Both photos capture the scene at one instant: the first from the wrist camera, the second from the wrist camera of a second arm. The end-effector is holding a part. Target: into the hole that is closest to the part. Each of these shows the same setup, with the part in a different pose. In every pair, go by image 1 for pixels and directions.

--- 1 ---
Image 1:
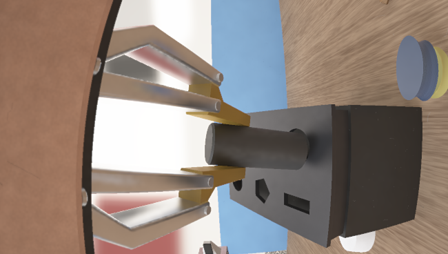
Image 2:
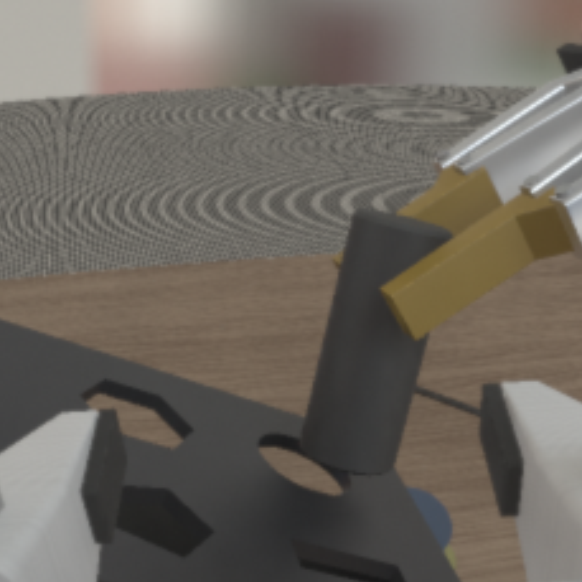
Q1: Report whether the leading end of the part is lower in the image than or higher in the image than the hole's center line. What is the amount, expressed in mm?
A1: 4.0 mm lower

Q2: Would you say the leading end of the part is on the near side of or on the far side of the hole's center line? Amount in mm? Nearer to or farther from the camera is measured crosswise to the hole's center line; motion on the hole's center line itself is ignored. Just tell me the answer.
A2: 8.9 mm to the near side
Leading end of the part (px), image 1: (298, 151)
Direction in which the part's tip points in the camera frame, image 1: [0.95, 0.10, 0.29]

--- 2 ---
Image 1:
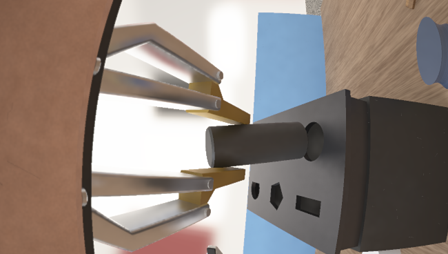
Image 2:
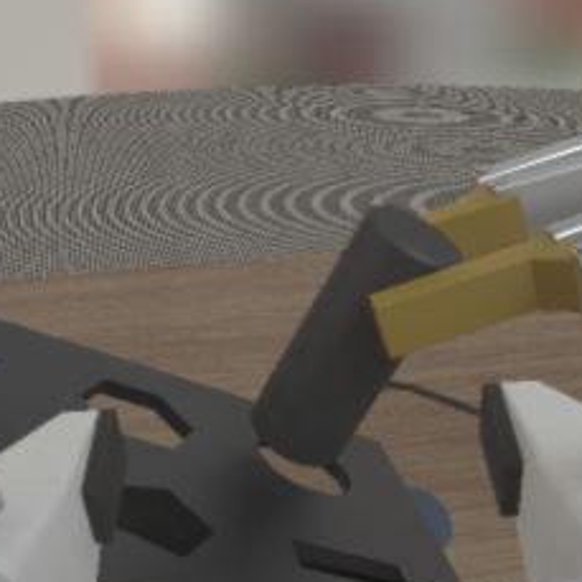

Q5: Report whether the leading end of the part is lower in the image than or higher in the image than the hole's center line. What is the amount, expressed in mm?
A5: 0.0 mm

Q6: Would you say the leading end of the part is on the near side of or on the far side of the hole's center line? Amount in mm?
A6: 7.2 mm to the far side
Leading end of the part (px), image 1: (298, 140)
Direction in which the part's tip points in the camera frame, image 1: [0.96, -0.07, 0.28]
